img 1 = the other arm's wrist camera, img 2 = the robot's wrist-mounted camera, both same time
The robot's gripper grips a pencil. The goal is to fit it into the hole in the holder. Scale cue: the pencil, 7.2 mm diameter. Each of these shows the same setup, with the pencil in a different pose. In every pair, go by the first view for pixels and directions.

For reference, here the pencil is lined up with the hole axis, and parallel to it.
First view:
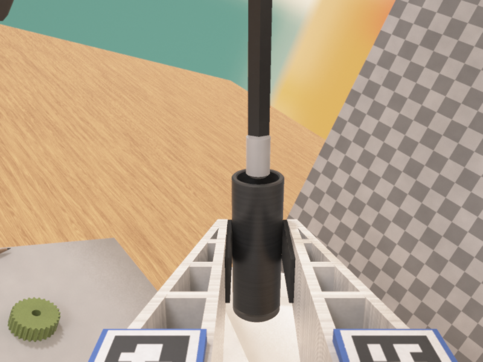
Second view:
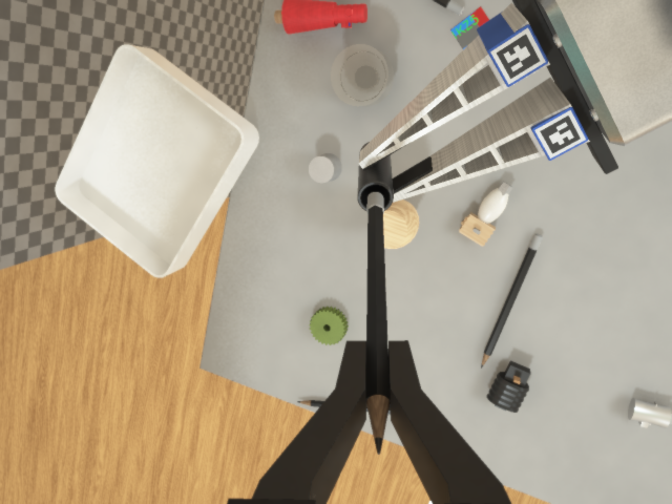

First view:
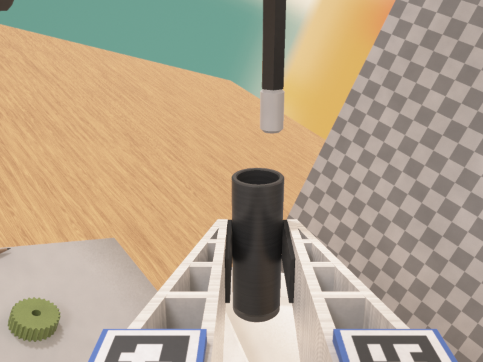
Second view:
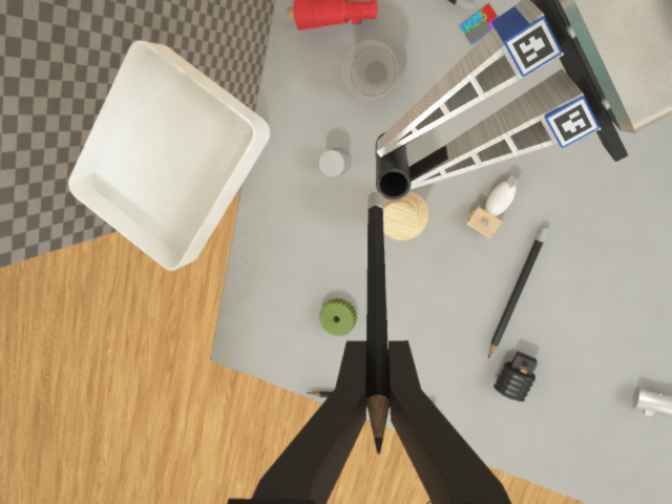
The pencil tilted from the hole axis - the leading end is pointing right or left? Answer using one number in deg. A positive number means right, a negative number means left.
0.0

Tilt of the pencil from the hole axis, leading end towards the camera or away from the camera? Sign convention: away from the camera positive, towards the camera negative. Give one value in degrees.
0.0

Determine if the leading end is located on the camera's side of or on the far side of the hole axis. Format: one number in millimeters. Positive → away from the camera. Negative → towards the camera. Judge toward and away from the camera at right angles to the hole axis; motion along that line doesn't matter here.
7.5

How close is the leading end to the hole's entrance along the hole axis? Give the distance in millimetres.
12.1 mm

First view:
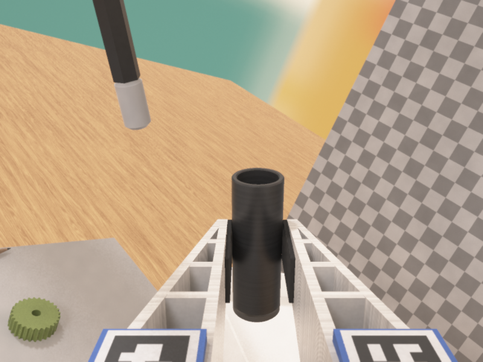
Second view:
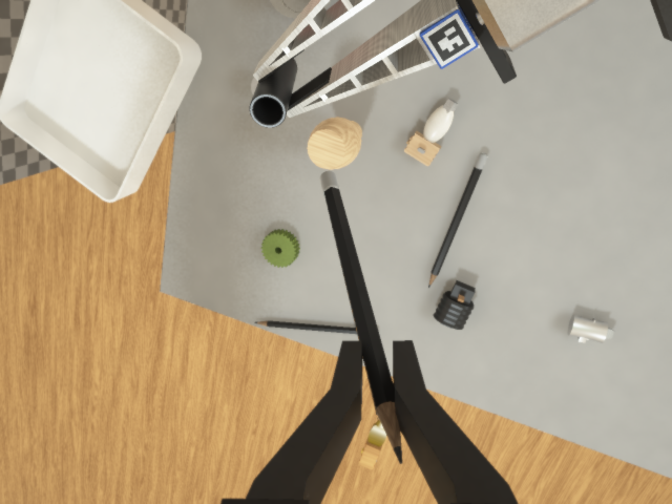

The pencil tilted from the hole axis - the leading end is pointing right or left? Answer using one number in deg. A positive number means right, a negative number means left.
6.8

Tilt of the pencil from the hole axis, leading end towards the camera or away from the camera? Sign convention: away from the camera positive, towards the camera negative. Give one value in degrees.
8.9

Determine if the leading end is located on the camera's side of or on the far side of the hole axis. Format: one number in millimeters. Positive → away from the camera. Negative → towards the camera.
-5.8

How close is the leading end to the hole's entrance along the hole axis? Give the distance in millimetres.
18.0 mm
